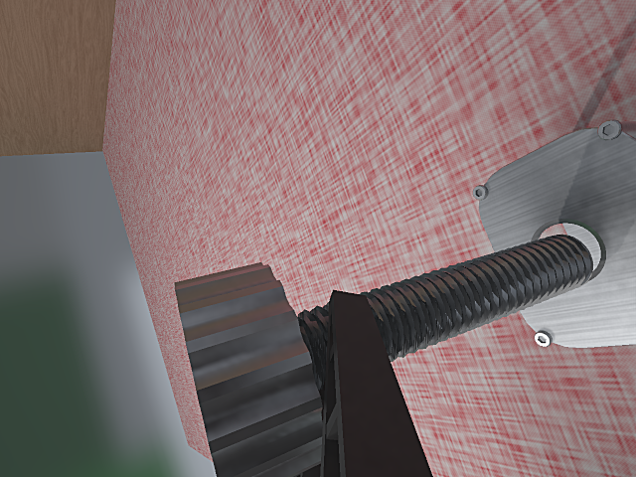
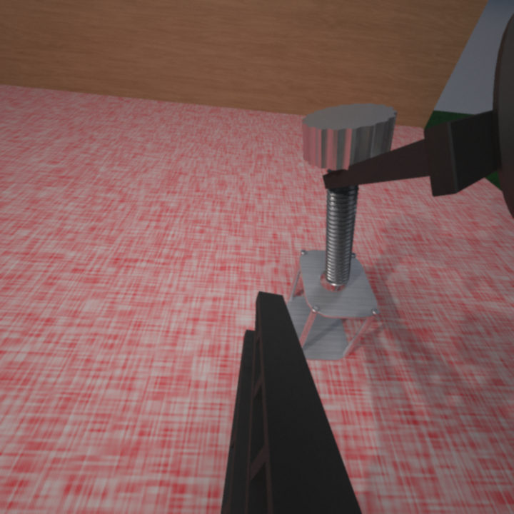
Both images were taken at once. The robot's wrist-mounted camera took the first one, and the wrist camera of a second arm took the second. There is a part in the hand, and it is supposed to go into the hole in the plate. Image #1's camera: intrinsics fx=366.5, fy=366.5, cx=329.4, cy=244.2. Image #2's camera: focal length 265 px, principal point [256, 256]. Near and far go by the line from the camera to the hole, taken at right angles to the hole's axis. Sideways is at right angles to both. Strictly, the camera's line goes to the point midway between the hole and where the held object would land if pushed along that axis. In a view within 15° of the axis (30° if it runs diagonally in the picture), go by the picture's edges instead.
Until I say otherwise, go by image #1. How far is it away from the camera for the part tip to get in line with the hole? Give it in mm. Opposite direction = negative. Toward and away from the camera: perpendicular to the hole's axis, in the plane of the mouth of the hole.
0.9
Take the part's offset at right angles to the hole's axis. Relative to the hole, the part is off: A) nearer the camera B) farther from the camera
A
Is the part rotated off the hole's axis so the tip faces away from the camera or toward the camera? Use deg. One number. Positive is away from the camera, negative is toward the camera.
-12
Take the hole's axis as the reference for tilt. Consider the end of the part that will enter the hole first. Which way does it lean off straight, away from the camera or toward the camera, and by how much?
Toward the camera, 12°
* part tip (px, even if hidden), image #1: [565, 260]
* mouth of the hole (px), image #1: [565, 252]
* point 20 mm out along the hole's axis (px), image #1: [541, 265]
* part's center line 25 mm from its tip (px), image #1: [515, 278]
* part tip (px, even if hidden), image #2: [336, 277]
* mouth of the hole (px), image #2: [332, 280]
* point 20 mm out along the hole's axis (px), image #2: [339, 264]
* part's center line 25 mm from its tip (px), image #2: [338, 255]
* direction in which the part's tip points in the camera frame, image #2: [0.15, 0.75, 0.64]
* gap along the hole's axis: 6.2 mm
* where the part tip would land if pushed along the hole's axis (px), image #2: [334, 282]
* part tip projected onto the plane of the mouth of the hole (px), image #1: [572, 256]
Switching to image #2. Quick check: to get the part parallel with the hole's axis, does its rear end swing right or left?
right
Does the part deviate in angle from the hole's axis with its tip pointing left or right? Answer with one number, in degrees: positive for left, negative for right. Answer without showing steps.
-14
